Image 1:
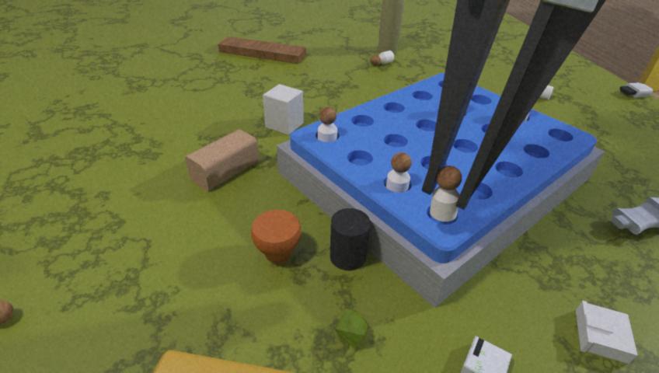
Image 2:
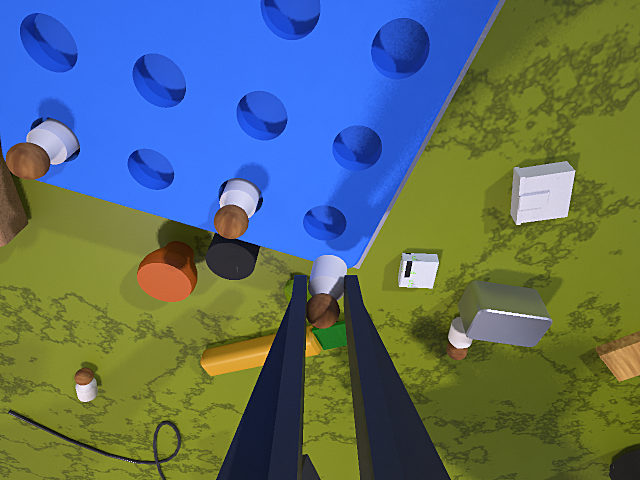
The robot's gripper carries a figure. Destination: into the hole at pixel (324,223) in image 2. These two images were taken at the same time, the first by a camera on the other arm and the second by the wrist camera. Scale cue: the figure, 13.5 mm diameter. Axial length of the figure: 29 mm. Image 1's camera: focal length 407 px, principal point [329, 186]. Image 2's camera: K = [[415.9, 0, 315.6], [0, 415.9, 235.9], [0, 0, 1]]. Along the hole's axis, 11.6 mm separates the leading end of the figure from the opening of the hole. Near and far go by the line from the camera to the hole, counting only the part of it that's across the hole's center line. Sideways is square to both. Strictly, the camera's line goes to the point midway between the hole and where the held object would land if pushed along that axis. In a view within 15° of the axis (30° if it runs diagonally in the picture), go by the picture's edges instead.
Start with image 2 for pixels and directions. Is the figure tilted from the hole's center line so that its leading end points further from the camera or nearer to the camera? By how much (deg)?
Further, 0.1 degrees
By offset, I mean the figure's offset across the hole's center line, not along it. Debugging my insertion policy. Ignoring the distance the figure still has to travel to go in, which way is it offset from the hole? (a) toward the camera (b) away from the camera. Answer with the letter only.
b
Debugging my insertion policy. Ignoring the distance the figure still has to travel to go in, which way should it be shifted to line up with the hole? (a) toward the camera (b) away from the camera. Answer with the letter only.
a
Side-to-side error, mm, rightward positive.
3.2 mm
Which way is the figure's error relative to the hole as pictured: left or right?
Right
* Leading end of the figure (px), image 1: [443, 213]
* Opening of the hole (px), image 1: [442, 213]
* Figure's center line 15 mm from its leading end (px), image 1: [446, 190]
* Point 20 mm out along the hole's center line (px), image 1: [449, 186]
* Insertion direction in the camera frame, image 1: [-0.02, 0.77, 0.64]
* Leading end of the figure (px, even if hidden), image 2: [329, 267]
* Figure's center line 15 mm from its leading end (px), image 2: [325, 294]
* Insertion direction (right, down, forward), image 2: [0.06, -0.61, 0.79]
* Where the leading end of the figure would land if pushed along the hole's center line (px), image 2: [330, 248]
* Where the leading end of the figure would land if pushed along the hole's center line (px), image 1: [438, 229]
